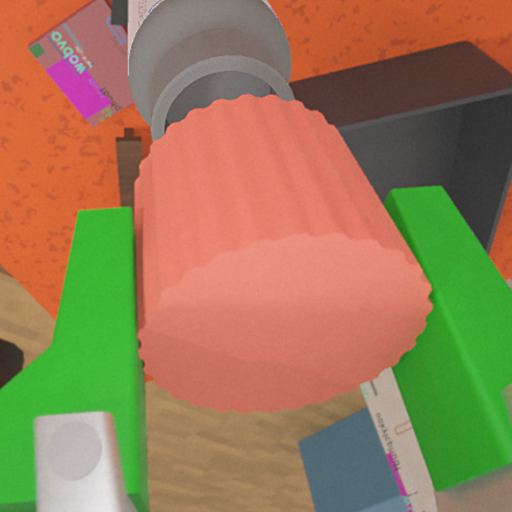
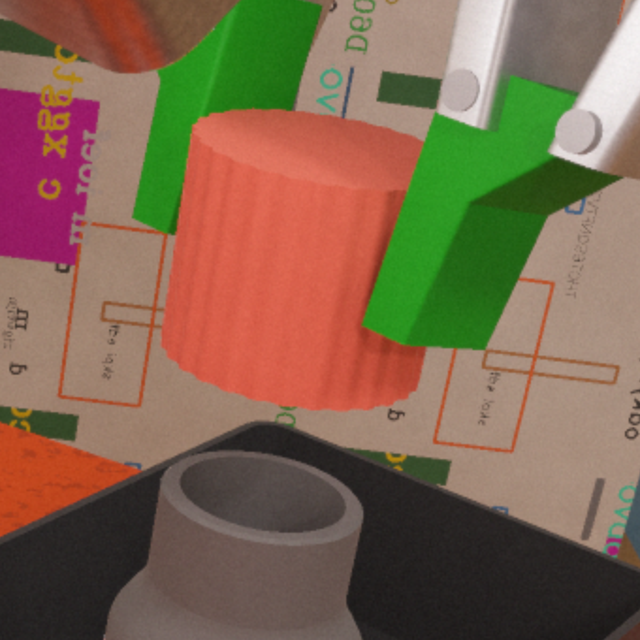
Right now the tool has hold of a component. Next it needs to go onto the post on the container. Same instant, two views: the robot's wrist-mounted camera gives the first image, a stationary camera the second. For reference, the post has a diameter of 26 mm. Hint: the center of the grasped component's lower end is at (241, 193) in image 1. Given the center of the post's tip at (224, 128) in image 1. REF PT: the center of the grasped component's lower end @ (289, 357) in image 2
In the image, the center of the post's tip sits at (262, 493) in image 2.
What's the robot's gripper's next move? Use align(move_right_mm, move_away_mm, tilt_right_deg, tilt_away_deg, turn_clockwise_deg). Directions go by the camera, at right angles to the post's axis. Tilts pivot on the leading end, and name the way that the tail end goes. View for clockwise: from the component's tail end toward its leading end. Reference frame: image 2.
align(-0.2, -0.2, 0, 0, 0)
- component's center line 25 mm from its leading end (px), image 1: (279, 329)
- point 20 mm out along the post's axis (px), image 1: (243, 198)
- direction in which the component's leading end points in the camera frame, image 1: [-0.07, -0.67, 0.74]
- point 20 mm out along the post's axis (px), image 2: (290, 347)
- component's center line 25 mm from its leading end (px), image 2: (325, 160)
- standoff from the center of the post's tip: 19 mm
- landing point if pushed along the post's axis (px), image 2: (264, 493)
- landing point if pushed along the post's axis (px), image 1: (224, 129)
